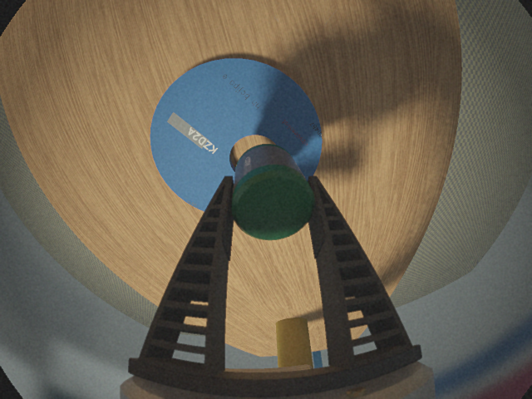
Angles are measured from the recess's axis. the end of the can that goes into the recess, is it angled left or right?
left

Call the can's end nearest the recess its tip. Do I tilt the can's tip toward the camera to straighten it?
Yes.

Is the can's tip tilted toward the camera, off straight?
No.

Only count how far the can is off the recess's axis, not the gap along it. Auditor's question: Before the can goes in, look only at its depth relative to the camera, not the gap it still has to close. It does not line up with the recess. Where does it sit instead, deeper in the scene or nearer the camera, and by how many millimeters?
Nearer the camera, 4.9 mm

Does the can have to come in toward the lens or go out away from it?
out

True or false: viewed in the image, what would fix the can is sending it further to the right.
False
